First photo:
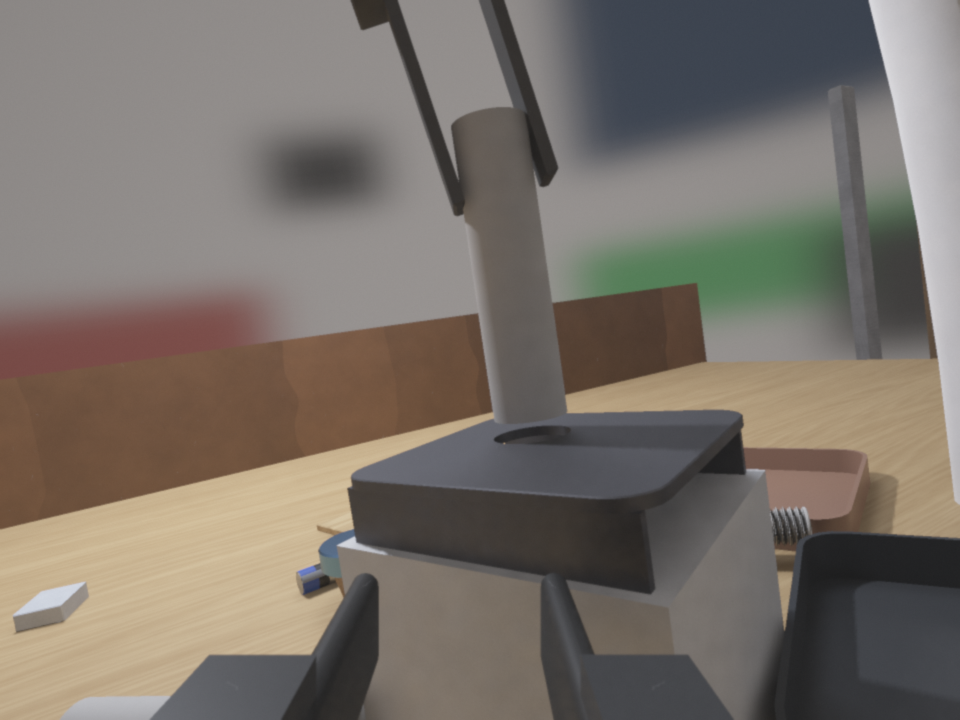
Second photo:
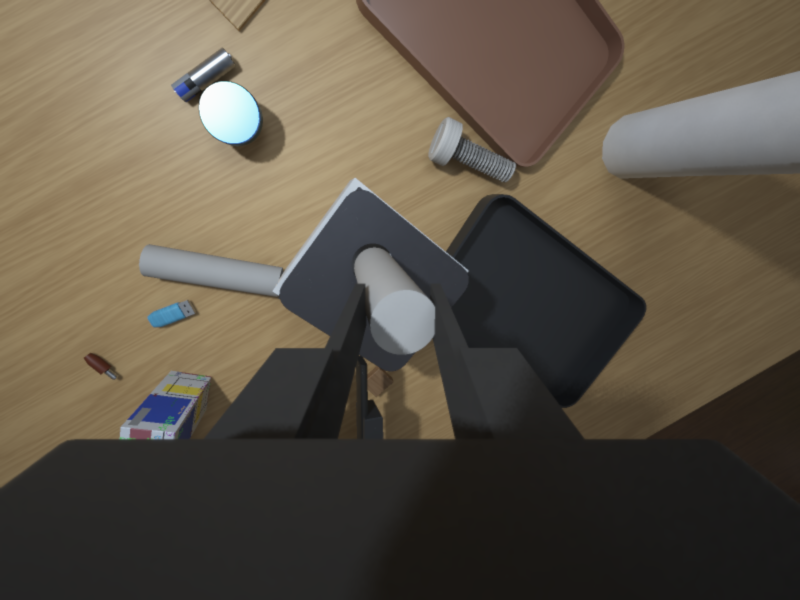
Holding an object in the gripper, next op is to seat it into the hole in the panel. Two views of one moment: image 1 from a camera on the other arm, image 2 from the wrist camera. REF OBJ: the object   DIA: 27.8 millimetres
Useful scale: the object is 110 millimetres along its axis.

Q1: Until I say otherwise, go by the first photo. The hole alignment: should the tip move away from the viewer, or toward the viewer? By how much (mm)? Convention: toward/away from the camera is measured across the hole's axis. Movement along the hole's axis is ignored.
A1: Away, 0.8 mm

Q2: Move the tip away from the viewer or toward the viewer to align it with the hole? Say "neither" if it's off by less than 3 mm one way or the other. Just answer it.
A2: neither

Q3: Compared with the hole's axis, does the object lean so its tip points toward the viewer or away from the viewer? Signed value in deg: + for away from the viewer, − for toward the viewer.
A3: 0

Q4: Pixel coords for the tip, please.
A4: (530, 415)

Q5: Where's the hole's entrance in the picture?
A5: (532, 434)

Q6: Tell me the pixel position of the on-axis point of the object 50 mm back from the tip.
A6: (511, 284)

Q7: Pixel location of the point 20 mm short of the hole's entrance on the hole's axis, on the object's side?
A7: (524, 382)

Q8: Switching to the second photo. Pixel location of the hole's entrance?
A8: (372, 264)

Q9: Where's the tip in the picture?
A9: (374, 267)

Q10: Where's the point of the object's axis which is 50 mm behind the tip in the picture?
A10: (384, 285)

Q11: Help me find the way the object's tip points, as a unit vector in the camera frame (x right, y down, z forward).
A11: [-0.18, -0.29, 0.94]

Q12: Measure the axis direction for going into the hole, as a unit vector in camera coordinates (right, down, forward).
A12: [-0.18, -0.29, 0.94]

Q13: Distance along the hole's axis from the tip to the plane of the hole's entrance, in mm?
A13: 7.3 mm

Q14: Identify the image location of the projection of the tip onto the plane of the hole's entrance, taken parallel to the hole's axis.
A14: (373, 265)

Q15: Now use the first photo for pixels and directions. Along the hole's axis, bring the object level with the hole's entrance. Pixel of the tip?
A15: (533, 434)
